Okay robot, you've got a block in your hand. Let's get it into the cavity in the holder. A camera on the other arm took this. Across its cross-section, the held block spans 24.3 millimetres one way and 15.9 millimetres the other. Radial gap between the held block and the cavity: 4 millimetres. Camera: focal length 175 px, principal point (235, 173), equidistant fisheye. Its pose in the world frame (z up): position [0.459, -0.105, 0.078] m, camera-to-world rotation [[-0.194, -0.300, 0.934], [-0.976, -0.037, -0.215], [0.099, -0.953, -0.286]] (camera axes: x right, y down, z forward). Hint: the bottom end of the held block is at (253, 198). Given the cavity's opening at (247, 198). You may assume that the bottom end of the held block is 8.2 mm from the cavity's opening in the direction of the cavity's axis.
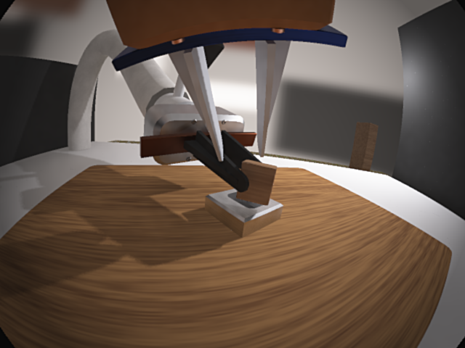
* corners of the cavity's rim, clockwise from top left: (224, 194), (244, 190), (269, 202), (250, 209)
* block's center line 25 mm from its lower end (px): (259, 166)
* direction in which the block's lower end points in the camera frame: [-0.16, 0.96, 0.24]
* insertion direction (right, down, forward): [-0.10, 0.95, 0.29]
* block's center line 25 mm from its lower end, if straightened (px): (258, 166)
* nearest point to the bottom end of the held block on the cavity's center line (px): (248, 190)
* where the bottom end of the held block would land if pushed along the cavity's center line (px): (252, 208)

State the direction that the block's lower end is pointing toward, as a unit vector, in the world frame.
[-0.04, 0.07, -1.00]

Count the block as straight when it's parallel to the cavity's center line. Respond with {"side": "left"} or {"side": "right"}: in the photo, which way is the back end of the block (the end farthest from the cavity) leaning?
{"side": "right"}

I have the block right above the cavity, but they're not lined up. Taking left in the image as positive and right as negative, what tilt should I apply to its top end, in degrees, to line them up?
3°

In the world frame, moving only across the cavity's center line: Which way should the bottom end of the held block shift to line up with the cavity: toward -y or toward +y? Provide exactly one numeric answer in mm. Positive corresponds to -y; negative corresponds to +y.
0.5

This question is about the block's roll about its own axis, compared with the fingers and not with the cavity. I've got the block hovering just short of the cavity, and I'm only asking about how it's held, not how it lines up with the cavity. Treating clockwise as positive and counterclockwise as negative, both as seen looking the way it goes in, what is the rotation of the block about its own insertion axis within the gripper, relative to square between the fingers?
-32°

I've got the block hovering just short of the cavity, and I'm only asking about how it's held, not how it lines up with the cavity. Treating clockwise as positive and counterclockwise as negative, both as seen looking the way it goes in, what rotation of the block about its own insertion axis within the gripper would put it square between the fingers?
32°

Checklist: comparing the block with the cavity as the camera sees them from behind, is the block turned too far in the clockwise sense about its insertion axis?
No

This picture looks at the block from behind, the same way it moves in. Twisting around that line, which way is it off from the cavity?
Counterclockwise.

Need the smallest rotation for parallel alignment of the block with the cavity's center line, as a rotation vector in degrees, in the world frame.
[-4, -2, 0]

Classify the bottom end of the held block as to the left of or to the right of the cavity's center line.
right

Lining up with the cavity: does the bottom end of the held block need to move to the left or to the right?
left

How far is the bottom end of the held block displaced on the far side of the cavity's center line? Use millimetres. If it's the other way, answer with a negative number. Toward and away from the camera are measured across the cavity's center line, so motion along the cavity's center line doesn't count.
-16.5

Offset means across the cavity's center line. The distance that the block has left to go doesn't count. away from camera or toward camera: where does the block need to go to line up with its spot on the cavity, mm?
away from camera, 16.5 mm

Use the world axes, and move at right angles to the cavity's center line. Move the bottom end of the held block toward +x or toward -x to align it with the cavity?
+x
